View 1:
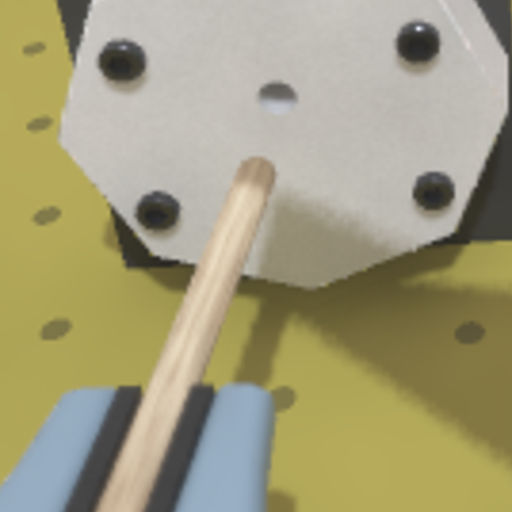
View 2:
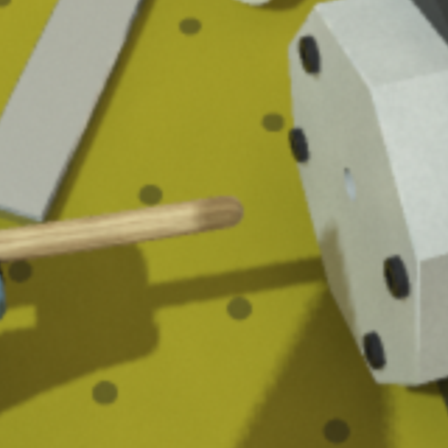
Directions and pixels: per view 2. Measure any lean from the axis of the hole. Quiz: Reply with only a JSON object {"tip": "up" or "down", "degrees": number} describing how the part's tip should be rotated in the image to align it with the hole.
{"tip": "up", "degrees": 4.2}

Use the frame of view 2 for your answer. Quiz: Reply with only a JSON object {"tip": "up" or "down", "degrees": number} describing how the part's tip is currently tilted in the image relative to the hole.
{"tip": "down", "degrees": 4.2}

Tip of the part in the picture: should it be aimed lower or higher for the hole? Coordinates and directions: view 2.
higher

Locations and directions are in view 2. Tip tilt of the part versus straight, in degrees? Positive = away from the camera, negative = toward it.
-2.3°

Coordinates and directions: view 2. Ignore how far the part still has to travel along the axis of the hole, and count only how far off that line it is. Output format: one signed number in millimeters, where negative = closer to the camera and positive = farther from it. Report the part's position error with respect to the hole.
-2.3

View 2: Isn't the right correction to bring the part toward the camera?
No

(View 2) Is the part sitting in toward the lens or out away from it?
in
